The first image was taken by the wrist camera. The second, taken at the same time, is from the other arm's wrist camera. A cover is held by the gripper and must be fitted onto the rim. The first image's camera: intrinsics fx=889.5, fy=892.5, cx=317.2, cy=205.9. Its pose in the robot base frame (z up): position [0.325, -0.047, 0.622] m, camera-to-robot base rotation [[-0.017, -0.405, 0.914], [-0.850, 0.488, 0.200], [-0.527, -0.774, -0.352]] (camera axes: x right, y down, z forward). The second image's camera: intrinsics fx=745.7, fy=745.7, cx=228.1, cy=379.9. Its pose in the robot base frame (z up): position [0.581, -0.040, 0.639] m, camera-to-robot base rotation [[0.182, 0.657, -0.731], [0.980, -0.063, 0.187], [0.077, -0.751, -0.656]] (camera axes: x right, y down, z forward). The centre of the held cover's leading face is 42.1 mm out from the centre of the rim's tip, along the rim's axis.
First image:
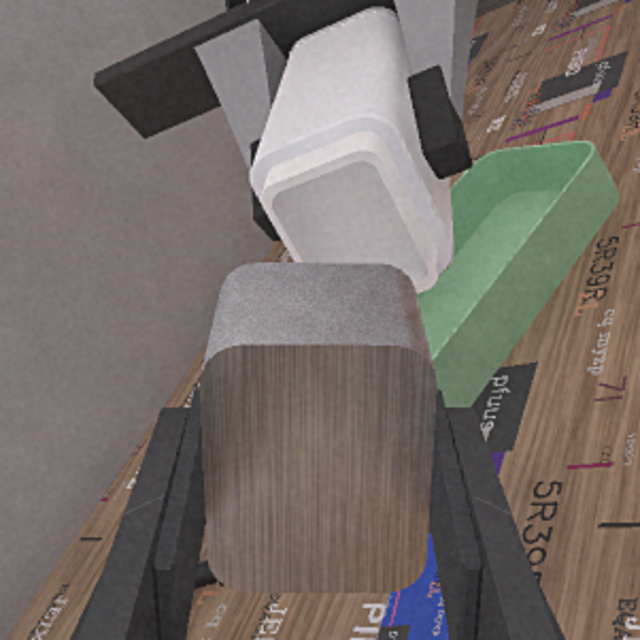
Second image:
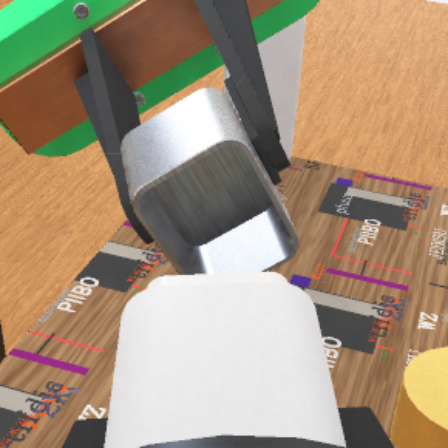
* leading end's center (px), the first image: (317, 374)
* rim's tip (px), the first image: (350, 239)
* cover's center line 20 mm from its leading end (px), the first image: (317, 456)
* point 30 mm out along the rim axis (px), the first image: (339, 336)
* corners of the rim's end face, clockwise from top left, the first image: (253, 191), (373, 144), (443, 284), (330, 323)
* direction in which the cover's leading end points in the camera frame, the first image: [0.00, -0.34, 0.94]
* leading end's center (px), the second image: (220, 226)
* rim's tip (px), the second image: (220, 351)
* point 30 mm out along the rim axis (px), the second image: (216, 266)
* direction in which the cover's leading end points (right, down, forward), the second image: [0.20, 0.70, -0.68]
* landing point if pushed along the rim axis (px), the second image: (226, 338)
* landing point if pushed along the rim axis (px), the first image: (338, 228)
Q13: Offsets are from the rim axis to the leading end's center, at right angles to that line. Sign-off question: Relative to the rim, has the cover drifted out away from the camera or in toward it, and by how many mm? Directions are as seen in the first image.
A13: In toward the camera, 1.9 mm
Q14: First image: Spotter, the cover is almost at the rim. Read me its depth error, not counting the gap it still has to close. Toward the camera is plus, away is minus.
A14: +1.9 mm
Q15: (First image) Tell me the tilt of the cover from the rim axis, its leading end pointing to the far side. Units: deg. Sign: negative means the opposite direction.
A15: 10
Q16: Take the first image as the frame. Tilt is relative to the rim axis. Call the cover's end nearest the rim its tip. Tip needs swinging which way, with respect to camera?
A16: Toward the camera.
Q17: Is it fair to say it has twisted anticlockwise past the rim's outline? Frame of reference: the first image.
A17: No
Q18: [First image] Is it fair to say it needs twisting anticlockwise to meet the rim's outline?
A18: Yes
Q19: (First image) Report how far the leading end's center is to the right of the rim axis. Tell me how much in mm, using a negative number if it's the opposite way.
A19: -2.6
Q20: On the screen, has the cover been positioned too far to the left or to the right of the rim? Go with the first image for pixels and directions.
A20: It has been positioned too far to the left.
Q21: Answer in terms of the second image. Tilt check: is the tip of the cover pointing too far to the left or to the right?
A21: right
